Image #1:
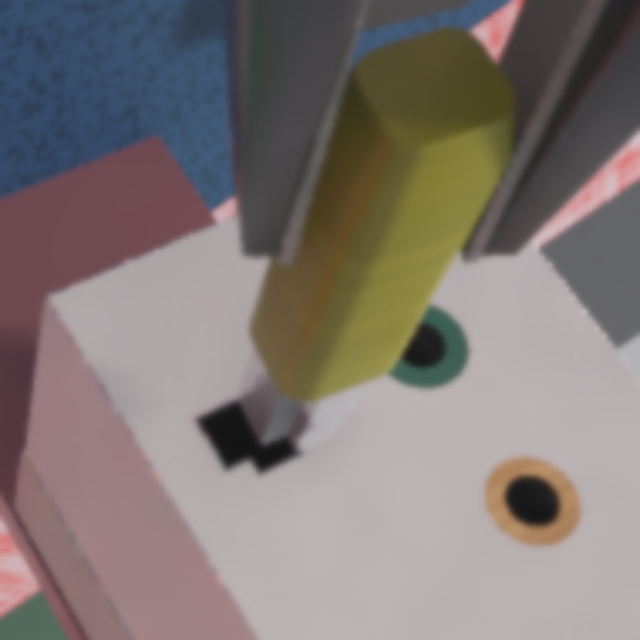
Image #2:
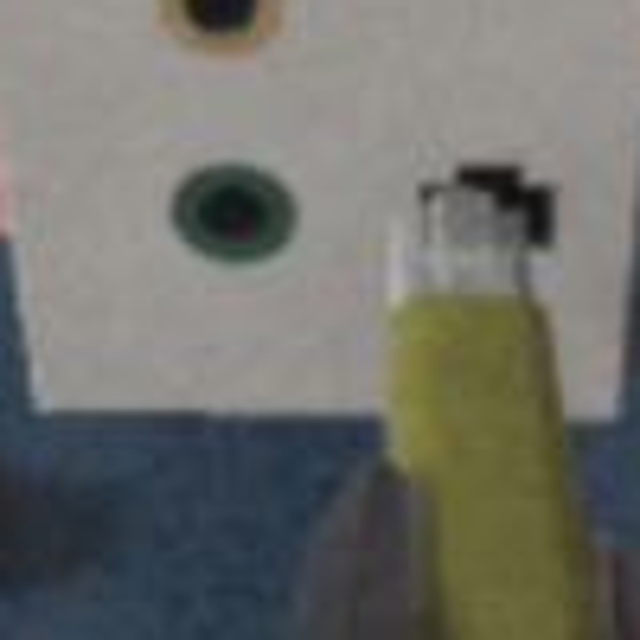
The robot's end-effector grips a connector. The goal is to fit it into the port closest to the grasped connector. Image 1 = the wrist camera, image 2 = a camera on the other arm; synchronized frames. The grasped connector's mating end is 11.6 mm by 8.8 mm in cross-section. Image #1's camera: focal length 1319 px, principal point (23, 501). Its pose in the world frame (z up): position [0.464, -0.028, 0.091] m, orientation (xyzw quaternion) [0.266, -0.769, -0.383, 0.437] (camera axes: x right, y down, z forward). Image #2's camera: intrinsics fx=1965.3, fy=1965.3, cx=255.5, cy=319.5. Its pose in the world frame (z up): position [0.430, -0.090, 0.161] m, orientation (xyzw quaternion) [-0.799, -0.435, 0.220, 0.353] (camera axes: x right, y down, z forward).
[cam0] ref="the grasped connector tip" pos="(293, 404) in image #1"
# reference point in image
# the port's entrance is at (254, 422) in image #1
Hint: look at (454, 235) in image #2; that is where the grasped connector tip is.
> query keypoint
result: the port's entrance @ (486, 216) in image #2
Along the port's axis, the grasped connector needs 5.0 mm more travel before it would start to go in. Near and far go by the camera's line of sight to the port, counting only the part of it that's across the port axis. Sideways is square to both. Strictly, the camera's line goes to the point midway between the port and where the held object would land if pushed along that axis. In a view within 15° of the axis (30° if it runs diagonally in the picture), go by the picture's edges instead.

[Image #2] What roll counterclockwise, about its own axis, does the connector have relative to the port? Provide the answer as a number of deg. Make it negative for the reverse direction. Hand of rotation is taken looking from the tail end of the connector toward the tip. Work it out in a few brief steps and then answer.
Across its tip, its midline runs from (392, 231) to (516, 239)
Matched to the port, that would run from (392, 236) to (517, 233)
So it's rolled about 7° clockwise
=> -7
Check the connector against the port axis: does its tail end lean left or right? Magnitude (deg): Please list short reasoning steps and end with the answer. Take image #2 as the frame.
Tip at (454, 235)
30 mm back along its center line: (477, 464)
If it were straight, that would be at (456, 465)
The difference has a component of 21.9 px right
At about 12.36 px/mm, that's 21.9 / 12.36 = 1.8 mm
Its tail end leans asin(1.8 / 30) = 3° that way, so its tip points left
=> right, 3 degrees
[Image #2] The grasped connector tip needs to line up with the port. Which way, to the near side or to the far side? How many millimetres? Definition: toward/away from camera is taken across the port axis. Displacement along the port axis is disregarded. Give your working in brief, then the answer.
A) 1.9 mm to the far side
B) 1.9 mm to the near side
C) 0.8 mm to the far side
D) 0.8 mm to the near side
Image #2: tip at (454, 235), port at (486, 216)
Image #1: tip at (293, 404), port at (254, 422)
Let g be the gap along the axis, d the offset away from image #2's camera, and s the offset to the right in image #2
s ≈ -3.0 mm
In image #2 it looks 1.6 mm out along the axis: 0.62 g + 0.79 d + 0.01 s = 1.6
In image #1 it looks 3.2 mm across the axis (right is positive): -0.83 d - 0.55 s = 3.2
Solving: g = 5.0 mm, d = -1.9 mm
=> A
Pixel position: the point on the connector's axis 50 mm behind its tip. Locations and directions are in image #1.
(412, 135)
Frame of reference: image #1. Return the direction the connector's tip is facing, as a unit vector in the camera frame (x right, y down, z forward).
[0.00, 0.37, 0.93]
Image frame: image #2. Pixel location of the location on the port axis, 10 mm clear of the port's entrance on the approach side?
(488, 284)
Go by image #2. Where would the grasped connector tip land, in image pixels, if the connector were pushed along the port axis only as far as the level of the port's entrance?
(454, 202)
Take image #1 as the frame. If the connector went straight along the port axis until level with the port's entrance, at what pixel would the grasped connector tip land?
(283, 424)
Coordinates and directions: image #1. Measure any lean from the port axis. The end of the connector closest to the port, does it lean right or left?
It leans right.
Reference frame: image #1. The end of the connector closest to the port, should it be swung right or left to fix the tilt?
It should be swung left.
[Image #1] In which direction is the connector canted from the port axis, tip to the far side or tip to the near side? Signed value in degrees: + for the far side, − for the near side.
3
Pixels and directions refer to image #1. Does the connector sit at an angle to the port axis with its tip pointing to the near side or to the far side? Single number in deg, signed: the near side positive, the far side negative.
-3
